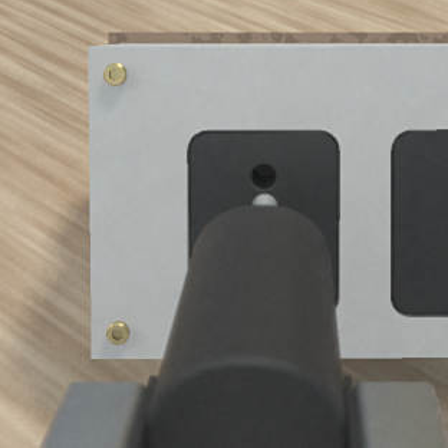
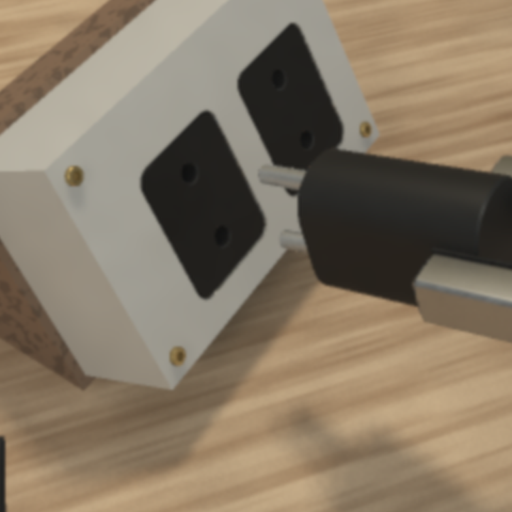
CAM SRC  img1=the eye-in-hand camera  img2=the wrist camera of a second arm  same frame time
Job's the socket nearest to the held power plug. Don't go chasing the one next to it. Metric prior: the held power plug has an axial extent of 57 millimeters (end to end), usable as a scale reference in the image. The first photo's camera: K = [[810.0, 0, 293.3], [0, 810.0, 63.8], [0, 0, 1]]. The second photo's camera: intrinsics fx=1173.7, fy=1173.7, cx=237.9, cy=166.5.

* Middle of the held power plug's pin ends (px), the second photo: (273, 206)
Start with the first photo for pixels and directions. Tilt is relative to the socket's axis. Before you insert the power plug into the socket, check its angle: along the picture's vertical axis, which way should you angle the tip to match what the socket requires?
Down
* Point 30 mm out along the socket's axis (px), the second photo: (304, 206)
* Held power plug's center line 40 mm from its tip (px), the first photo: (254, 396)
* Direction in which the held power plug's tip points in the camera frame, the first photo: [0.00, -0.22, 0.98]
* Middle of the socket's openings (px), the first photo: (263, 224)
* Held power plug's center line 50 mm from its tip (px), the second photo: (473, 245)
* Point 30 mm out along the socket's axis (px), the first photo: (258, 268)
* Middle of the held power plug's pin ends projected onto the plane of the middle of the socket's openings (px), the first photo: (267, 228)
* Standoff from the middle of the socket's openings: 19.8 mm
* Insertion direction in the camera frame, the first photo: [-0.01, -0.04, 1.00]
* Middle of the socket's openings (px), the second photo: (207, 204)
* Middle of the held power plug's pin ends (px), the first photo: (265, 255)
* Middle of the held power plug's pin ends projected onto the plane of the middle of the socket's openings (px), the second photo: (210, 205)
